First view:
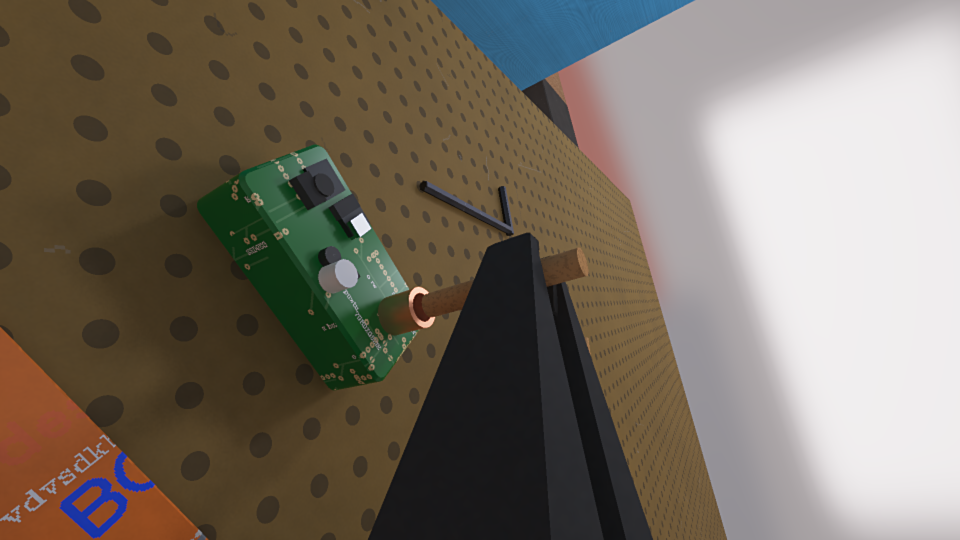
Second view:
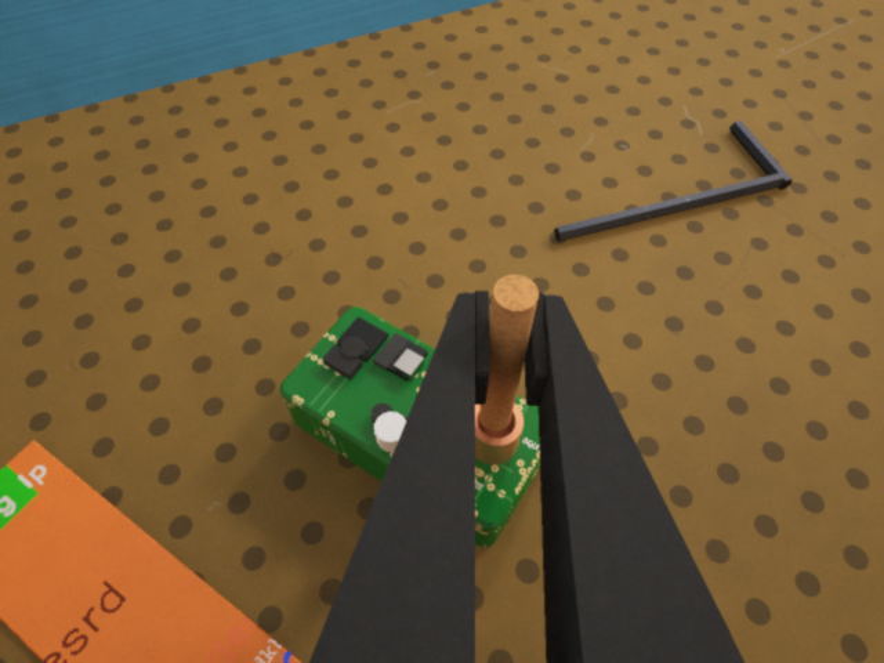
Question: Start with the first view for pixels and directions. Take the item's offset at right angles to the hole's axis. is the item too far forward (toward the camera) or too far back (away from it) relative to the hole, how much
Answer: too far forward, 0.7 mm
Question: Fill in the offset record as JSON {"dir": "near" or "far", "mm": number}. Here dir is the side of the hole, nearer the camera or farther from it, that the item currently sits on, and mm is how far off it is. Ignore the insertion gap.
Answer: {"dir": "near", "mm": 0.7}
